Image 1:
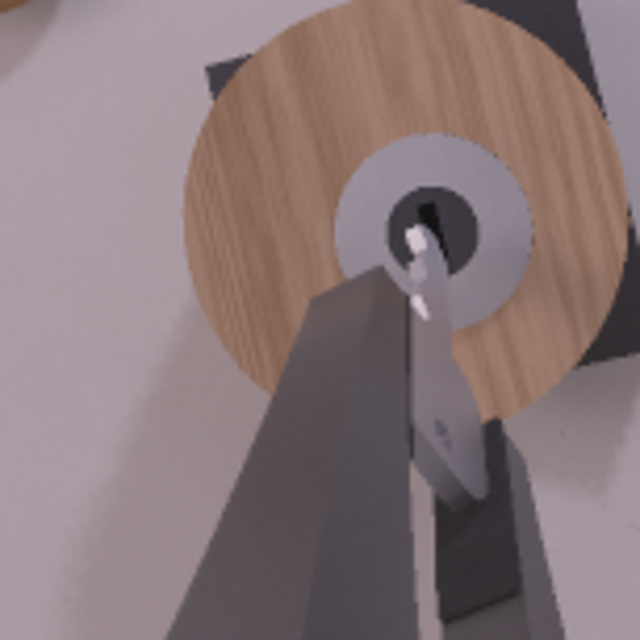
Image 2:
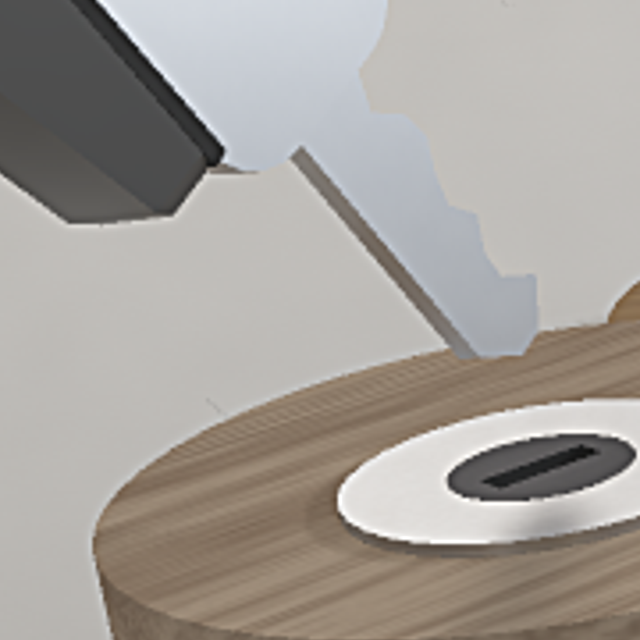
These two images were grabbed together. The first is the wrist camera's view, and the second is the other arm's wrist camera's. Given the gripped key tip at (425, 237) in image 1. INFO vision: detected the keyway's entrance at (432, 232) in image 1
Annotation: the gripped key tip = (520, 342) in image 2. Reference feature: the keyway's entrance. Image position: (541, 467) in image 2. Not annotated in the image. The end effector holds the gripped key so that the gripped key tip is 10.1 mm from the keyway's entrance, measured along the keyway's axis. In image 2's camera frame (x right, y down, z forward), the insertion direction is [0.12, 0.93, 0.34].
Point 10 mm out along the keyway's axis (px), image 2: (521, 343)
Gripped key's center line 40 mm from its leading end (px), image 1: (430, 426)
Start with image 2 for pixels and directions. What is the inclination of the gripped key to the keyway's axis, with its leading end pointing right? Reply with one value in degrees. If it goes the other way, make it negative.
+26.3
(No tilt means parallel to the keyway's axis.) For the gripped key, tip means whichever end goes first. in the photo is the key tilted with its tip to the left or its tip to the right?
right
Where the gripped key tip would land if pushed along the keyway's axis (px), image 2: (540, 467)
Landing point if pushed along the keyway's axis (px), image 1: (432, 232)
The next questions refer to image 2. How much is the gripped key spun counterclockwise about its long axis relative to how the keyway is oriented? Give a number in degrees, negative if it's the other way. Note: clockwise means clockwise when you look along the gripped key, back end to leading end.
+14.8
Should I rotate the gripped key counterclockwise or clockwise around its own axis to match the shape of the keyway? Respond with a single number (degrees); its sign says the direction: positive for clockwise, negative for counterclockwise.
+14.8
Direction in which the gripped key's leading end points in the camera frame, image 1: [-0.02, -0.45, 0.89]
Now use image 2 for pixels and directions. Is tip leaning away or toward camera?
away
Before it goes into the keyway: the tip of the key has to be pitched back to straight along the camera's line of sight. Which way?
Toward the lens
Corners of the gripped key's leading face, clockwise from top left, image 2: (518, 330), (539, 329), (522, 354), (501, 356)
